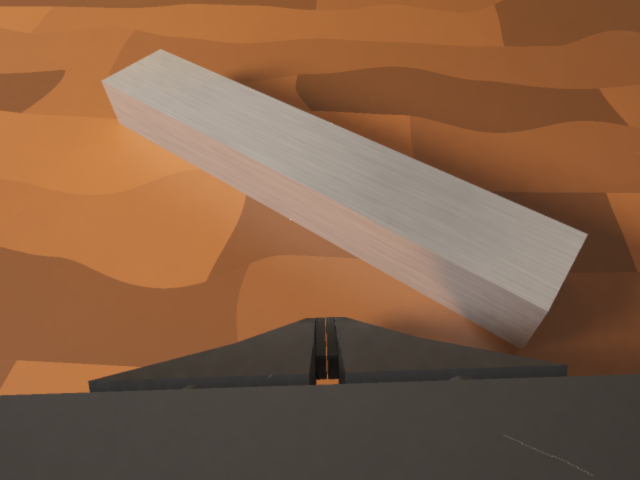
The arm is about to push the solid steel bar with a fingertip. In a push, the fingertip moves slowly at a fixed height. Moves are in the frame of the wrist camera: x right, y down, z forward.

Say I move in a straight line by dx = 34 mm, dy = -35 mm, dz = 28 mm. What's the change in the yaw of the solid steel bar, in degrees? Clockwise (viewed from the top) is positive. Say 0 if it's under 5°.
-17

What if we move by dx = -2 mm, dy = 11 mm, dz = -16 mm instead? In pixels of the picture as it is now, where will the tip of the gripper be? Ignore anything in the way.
(318, 390)

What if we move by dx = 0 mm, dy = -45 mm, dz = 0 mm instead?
(325, 153)
